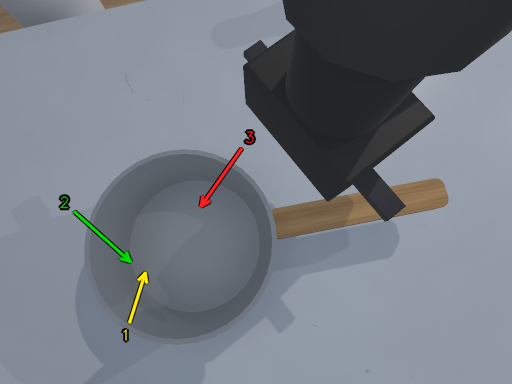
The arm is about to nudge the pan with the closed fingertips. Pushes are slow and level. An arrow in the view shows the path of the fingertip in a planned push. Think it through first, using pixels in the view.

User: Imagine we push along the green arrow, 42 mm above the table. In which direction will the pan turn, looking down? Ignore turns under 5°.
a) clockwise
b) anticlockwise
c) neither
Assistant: Center of mass: [202, 240]
Path: [74, 212] to [129, 261]
Looking along the push, its line passes 43 mm right of the center of mass.
Pushing on the right turns it counterclockwise.
Answer: b
